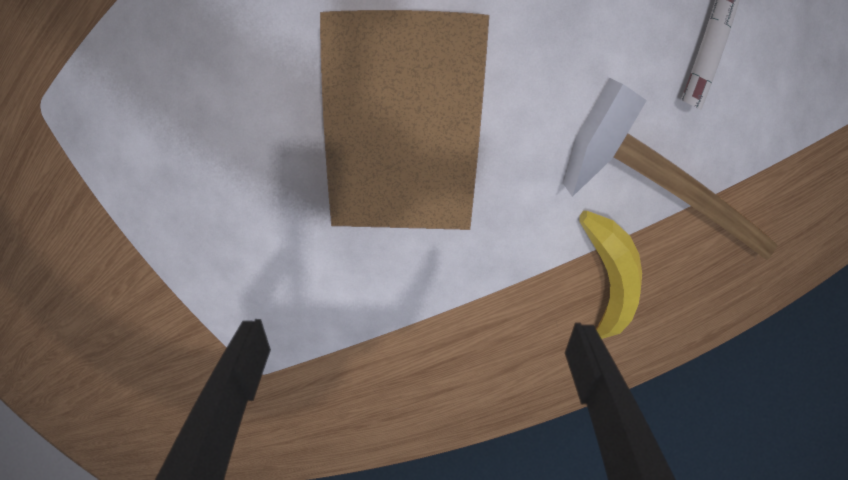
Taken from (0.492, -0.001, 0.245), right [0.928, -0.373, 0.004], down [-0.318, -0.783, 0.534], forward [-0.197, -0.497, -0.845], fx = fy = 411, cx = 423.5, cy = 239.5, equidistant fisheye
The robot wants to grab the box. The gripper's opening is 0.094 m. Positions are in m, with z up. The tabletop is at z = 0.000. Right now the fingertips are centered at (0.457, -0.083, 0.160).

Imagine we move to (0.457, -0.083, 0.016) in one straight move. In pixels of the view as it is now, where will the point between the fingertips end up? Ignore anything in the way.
(419, 160)

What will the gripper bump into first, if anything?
The box

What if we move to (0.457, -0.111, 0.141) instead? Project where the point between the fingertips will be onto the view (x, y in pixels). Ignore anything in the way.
(446, 350)

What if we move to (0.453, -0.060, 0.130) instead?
(381, 231)

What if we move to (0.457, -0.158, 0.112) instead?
(476, 365)

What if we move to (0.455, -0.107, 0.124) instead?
(436, 312)
